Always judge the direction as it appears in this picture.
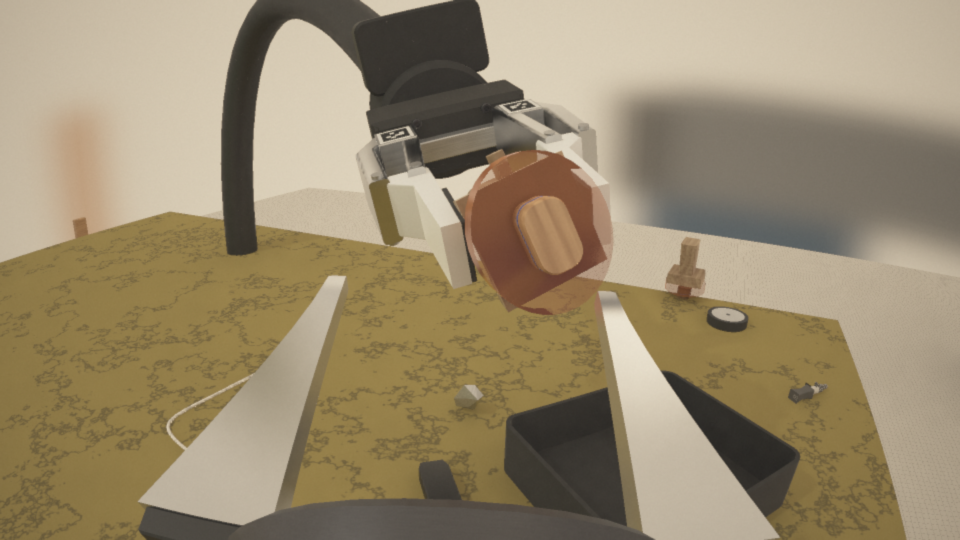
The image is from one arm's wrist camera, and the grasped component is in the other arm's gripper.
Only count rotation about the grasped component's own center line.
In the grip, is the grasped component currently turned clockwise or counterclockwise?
counterclockwise
